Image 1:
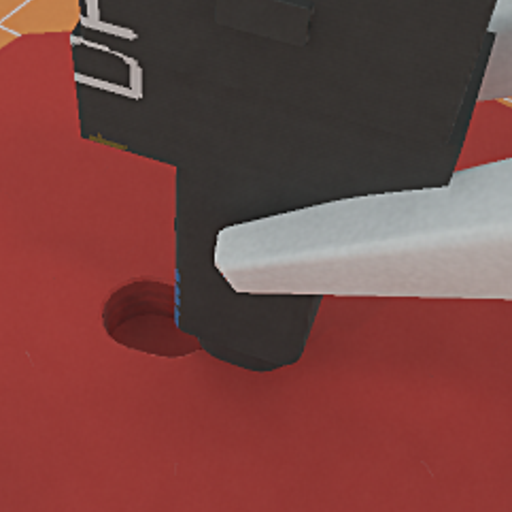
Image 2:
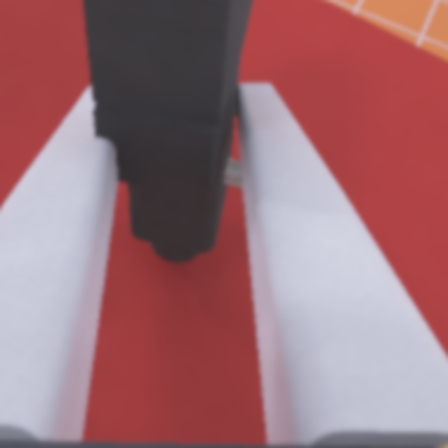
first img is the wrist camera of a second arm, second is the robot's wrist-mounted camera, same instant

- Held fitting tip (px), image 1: (246, 335)
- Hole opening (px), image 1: (158, 315)
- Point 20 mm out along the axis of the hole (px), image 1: (150, 220)
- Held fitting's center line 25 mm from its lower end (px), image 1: (259, 230)
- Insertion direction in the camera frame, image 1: [0.03, 0.64, 0.77]
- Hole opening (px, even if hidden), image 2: (193, 172)
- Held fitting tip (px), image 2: (180, 227)
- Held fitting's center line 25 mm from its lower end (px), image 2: (182, 147)
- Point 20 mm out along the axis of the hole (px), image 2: (207, 104)
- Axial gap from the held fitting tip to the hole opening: 0.9 mm
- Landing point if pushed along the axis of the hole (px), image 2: (179, 230)
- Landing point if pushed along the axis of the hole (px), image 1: (246, 339)
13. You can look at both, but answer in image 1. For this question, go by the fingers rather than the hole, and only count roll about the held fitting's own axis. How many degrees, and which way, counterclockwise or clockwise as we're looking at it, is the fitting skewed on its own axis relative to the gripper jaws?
12 degrees clockwise
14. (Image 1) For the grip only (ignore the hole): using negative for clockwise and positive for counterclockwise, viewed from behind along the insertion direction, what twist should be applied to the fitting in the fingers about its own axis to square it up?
12°
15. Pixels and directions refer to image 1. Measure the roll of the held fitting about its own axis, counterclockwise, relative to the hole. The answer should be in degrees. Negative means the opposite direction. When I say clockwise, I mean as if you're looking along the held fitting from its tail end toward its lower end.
-2
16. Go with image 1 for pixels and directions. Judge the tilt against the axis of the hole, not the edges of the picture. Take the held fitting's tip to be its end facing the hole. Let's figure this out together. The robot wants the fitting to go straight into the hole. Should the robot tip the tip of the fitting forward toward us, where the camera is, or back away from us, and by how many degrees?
Forward toward us, 7 degrees.
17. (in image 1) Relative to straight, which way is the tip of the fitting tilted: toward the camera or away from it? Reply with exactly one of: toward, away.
away
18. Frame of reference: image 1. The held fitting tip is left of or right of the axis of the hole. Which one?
Right
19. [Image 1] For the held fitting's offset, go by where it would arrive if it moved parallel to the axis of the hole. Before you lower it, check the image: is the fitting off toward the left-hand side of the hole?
No
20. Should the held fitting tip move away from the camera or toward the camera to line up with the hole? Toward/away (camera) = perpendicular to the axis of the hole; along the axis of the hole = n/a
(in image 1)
Away
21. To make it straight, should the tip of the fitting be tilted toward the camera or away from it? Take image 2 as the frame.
The tip should be tilted 5° toward the camera.
